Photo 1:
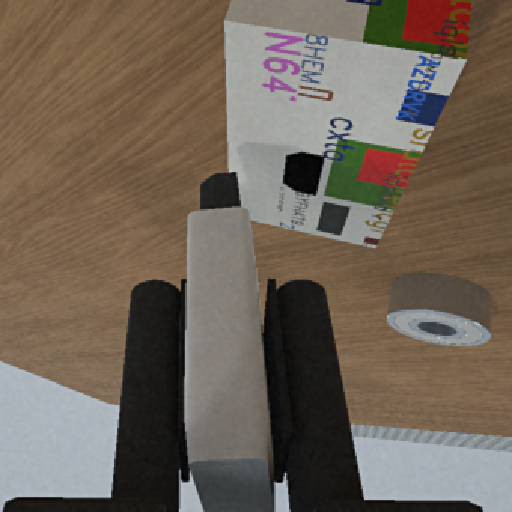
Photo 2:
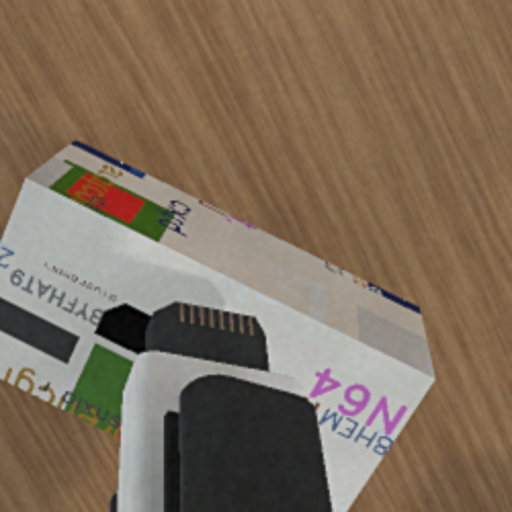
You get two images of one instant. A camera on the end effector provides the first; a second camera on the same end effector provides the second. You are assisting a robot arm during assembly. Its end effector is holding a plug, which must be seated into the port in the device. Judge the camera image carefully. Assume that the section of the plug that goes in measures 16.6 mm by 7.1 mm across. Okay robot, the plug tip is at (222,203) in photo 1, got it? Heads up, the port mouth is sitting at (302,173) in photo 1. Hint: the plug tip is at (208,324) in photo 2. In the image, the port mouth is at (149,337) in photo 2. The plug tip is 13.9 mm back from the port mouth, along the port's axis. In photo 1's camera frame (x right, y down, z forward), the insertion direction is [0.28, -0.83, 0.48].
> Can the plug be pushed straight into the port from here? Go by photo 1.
Not yet. Swing the plug's back end 14.1 deg to the left and 19.6 deg further from the camera, pivoting on its tip. Roll it 6.9 deg clockwise, as seen from its back end. Shift the plug 14 mm to the right and 6 mm further from the camera. Then guide it straight in.
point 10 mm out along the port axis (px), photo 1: (292,215)
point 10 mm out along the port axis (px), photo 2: (136,365)
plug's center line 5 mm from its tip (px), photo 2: (209,351)
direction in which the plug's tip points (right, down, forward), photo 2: [0.02, -0.66, 0.75]
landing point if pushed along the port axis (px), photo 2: (220,288)
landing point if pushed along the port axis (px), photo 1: (239,144)
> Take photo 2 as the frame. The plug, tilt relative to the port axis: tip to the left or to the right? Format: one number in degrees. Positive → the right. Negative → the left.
-16.6
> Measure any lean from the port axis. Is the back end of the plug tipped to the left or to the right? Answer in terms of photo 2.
right
